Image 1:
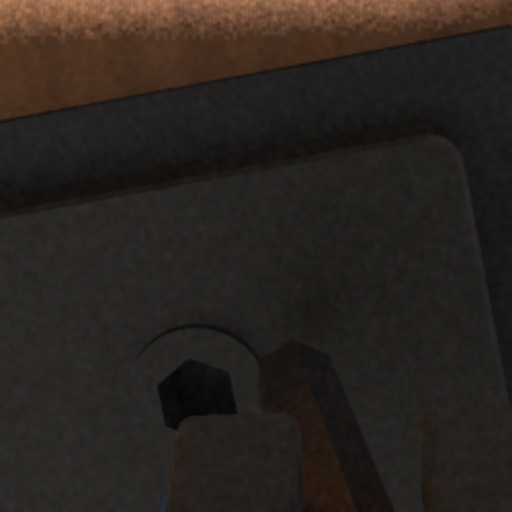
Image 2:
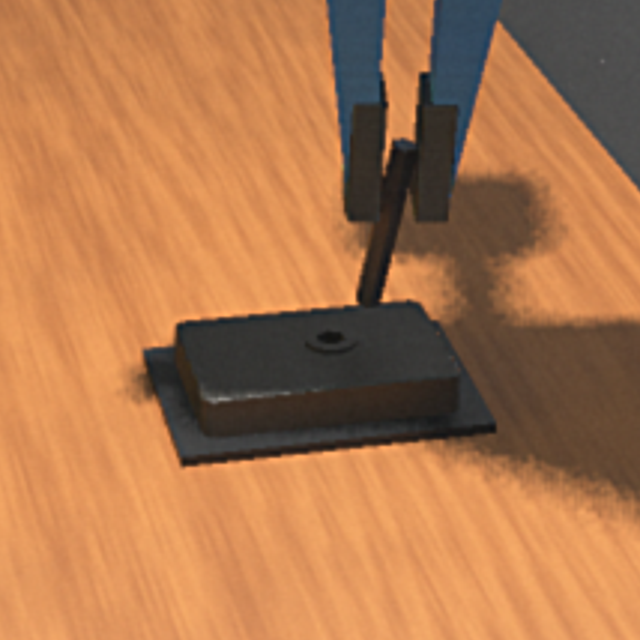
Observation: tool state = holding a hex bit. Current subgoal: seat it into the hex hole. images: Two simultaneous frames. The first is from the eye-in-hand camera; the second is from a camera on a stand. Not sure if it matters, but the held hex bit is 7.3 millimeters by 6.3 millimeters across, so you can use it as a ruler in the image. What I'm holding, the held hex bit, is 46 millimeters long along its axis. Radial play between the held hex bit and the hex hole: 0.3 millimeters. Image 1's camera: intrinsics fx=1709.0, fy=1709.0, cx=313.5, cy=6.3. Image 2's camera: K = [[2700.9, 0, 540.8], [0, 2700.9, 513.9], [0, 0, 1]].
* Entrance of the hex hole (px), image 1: [197, 399]
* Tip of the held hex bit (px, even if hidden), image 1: [293, 376]
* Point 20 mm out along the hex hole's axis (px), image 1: [168, 475]
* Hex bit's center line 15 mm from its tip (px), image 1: [318, 448]
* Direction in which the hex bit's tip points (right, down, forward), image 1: [-0.15, -0.17, 0.97]
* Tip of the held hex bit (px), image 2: [367, 301]
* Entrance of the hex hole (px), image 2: [330, 337]
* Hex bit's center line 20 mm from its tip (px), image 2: [383, 234]
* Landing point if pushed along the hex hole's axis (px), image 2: [367, 329]
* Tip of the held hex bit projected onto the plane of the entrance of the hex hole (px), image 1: [298, 351]
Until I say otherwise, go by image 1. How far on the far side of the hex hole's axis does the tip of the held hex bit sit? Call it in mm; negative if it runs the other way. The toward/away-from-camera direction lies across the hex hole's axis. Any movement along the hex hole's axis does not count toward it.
-7
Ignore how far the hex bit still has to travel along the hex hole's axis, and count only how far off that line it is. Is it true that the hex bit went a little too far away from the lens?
No
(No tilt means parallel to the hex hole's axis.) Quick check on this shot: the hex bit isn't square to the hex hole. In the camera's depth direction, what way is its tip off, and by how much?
Toward the camera, 2°
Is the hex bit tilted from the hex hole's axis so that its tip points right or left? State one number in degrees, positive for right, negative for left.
-12
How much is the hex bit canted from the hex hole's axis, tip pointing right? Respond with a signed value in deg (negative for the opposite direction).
-12
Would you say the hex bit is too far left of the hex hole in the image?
No
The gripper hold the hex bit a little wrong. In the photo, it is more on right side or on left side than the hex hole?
Right side
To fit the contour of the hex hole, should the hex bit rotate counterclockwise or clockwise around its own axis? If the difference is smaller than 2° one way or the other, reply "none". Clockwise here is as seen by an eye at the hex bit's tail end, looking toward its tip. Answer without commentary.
Counterclockwise
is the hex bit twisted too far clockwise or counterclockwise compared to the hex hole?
clockwise
